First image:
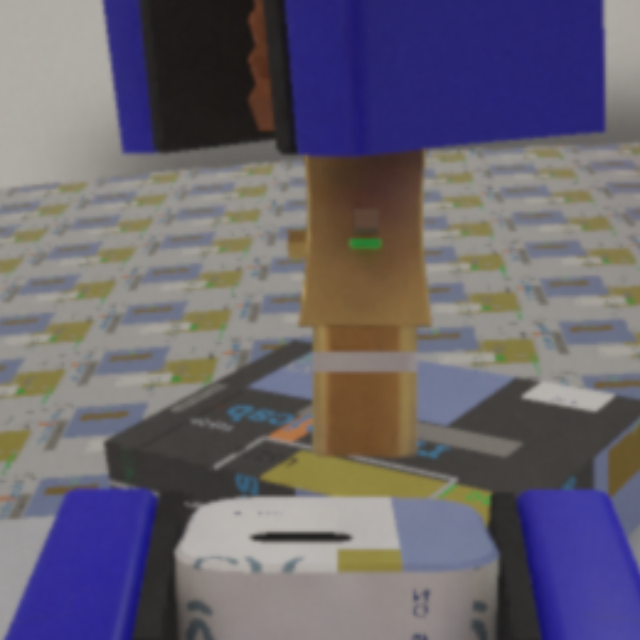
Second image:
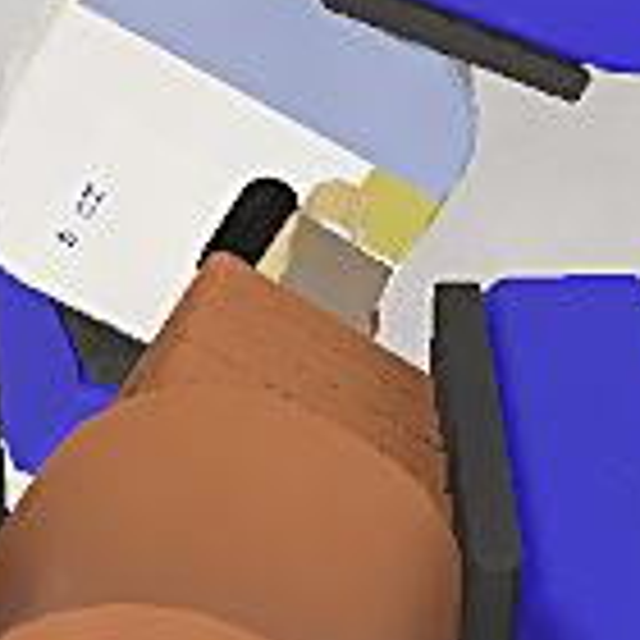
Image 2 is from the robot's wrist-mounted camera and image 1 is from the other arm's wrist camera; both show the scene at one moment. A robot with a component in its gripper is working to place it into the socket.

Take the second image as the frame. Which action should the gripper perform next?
Tilt the component's rear end 6° right and 3° farther from the camera, pivoting on its tip. Move the component 4.2 mm left and 3.9 mm farther from the camera. Then guide it straight in.
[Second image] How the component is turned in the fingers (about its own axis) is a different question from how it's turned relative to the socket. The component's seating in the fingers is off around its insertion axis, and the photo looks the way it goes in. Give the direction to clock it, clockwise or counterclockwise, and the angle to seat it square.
counterclockwise, 31°
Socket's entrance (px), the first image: x=301, y=537
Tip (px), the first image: x=364, y=455
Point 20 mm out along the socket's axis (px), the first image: x=300, y=306
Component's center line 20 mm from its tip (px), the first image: x=364, y=218
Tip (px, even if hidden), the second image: x=315, y=237
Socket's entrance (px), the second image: x=248, y=236
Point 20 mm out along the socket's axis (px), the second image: x=234, y=392
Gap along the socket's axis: 7.5 mm
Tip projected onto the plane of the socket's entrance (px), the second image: x=317, y=184
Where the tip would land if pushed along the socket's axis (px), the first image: x=364, y=542
